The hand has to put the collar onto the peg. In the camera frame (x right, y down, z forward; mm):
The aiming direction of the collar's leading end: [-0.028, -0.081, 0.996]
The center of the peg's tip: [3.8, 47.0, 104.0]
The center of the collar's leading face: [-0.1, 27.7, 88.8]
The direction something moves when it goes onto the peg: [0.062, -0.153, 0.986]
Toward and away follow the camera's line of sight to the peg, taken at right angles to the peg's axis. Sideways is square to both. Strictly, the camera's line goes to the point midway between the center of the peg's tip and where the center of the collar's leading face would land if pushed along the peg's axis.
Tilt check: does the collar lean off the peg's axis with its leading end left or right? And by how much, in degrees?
5° left
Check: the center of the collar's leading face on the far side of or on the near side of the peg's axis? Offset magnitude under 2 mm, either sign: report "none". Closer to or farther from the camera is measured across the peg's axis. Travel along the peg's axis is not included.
Near side
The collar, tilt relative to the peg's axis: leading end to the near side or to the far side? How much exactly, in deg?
5° to the far side
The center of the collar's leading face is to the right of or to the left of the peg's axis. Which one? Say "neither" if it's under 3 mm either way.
Left
